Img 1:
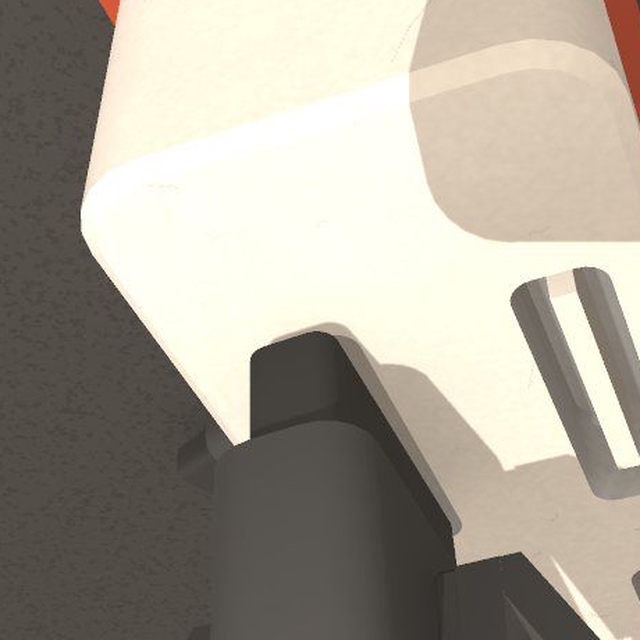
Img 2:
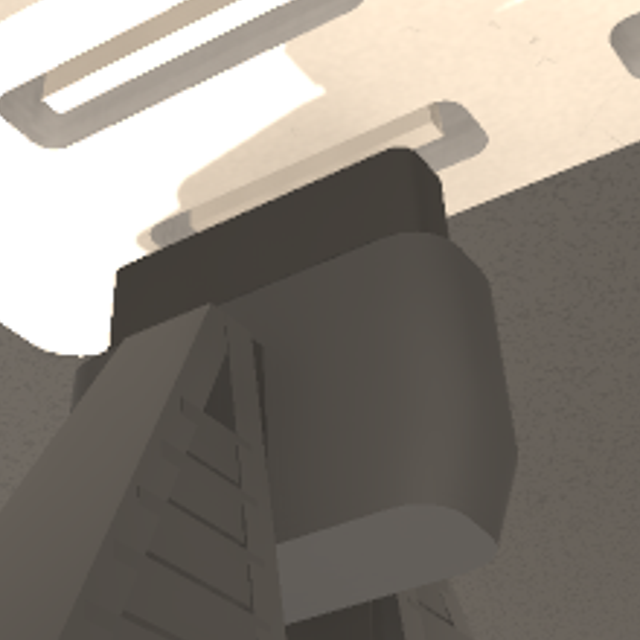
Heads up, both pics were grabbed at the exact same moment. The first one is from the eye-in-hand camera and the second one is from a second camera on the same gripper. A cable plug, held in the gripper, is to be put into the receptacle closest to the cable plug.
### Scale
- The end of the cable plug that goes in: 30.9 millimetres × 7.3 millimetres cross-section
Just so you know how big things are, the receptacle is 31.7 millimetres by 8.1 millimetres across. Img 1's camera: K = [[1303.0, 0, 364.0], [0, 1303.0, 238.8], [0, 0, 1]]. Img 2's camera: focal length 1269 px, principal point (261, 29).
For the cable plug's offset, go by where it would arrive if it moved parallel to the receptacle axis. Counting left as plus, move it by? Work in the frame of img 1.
-1.1 mm
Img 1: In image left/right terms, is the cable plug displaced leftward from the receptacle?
Yes
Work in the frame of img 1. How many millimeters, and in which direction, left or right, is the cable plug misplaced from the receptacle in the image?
1.1 mm, left
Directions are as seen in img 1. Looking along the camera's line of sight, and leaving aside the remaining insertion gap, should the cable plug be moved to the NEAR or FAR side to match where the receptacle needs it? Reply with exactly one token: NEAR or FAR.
FAR
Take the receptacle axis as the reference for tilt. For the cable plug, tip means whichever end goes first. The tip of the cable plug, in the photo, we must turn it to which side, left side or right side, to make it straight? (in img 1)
right
